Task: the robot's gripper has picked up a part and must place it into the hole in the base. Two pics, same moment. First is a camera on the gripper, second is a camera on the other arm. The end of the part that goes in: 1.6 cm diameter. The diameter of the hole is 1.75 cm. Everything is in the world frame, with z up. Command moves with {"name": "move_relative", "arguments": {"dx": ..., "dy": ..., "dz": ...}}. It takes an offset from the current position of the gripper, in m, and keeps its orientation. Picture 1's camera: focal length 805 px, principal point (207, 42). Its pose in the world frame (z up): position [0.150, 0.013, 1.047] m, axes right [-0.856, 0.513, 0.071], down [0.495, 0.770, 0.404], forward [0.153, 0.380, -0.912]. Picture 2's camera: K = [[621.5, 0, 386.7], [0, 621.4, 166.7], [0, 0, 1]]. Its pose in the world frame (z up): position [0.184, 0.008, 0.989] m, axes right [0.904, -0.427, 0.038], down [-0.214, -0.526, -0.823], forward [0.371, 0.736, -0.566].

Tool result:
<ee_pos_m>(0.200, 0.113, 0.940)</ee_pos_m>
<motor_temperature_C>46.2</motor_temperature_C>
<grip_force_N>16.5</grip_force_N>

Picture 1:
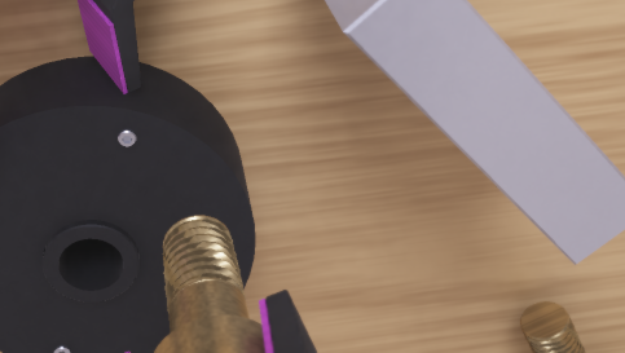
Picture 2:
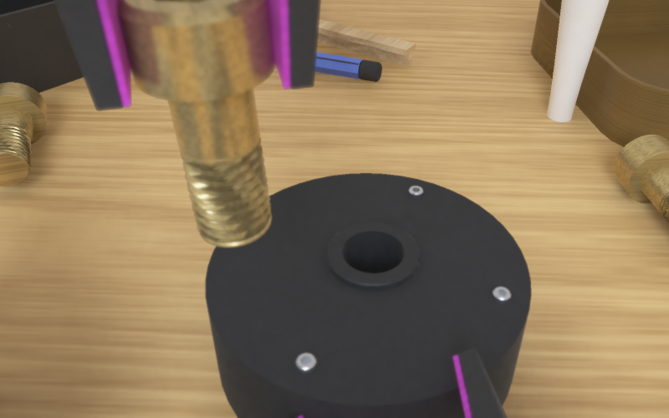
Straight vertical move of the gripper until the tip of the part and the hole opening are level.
{"name": "move_relative", "arguments": {"dx": 0.000, "dy": 0.000, "dz": -0.032}}
